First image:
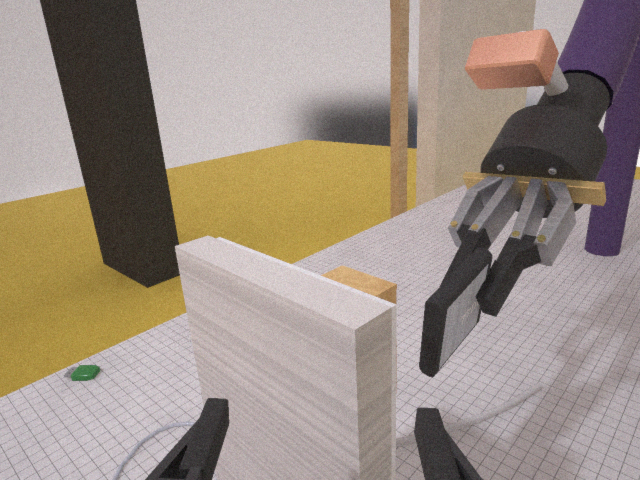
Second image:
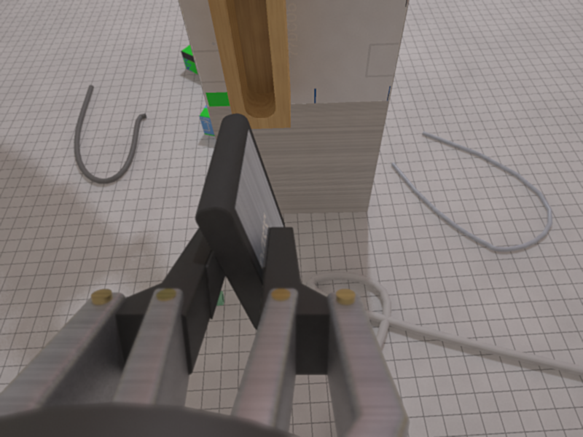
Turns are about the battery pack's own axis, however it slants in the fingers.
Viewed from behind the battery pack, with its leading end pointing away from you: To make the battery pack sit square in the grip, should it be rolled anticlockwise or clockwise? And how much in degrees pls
14.0 deg clockwise

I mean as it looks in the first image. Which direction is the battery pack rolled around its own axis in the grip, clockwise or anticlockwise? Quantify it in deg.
14.0 deg clockwise

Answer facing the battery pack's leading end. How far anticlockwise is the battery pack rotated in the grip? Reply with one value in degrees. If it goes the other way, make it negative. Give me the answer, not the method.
-14.0
